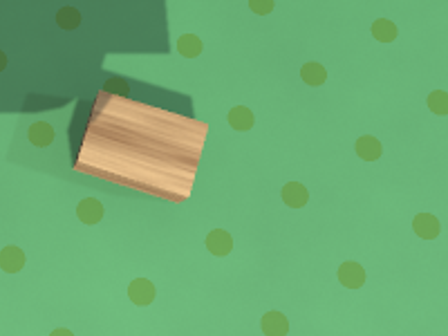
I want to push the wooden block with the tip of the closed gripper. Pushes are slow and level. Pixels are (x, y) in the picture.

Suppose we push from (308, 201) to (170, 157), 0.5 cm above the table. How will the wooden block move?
It slides along with almost no turn.
